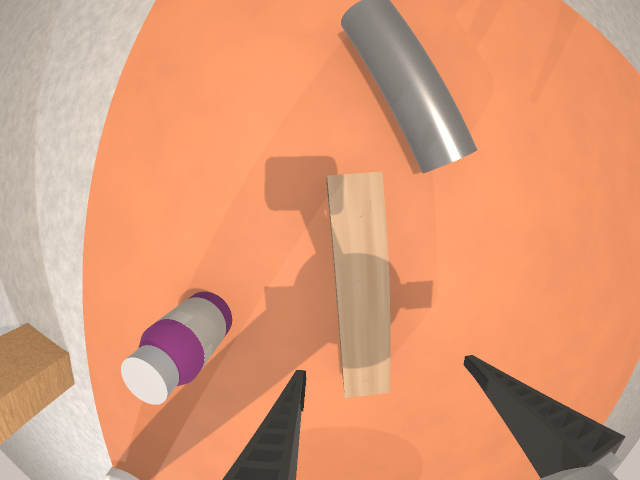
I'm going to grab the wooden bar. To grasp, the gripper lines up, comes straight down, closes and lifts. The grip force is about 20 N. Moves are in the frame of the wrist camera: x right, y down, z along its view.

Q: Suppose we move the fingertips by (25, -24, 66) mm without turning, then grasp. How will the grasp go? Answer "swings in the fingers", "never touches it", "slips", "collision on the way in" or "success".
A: collision on the way in

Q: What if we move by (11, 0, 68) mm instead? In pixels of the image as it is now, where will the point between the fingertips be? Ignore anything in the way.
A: (382, 325)

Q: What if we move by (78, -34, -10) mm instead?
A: (548, 289)

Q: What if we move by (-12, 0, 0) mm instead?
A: (362, 372)

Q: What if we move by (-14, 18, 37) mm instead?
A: (349, 371)

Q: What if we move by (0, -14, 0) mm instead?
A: (391, 341)

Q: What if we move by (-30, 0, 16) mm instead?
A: (321, 358)

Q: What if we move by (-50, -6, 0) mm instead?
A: (274, 360)
